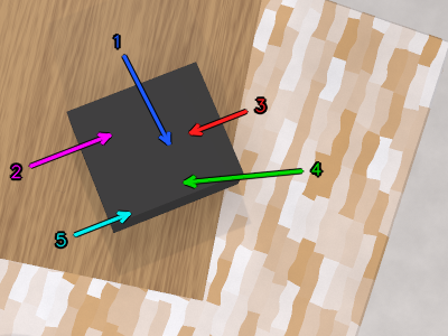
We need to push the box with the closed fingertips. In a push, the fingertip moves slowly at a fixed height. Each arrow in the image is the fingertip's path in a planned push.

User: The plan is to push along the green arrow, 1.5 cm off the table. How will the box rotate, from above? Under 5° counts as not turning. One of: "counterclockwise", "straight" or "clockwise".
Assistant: clockwise

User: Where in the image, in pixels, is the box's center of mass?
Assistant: [154, 148]

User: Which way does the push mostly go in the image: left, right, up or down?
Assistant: left

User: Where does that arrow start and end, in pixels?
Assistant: From [301, 171] to [185, 182]
